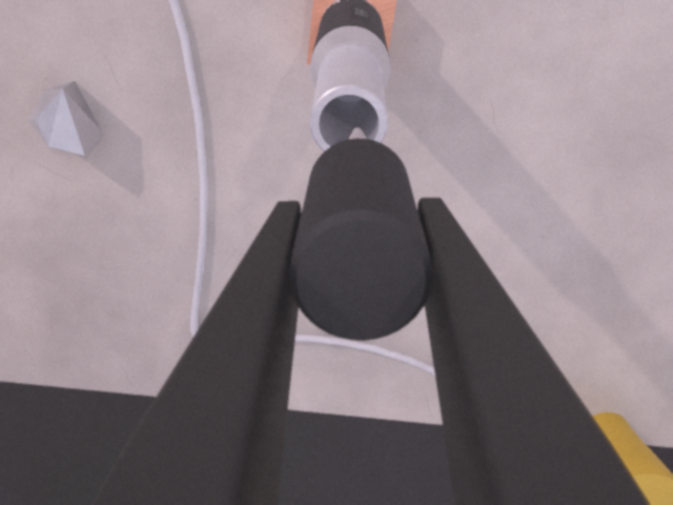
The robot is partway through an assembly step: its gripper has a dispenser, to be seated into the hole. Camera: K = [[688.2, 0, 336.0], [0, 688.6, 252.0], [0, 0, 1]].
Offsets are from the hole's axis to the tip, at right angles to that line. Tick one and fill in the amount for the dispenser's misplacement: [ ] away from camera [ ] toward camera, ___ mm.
Away from camera, 0.9 mm

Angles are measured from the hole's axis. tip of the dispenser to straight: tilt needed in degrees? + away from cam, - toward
-6°

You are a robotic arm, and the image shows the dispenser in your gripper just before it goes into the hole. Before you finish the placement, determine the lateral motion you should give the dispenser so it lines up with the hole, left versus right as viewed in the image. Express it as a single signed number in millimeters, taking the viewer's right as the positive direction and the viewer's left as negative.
-2.1 mm

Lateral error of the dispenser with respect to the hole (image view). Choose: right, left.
Right

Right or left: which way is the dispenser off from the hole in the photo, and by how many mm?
Right, 2.1 mm
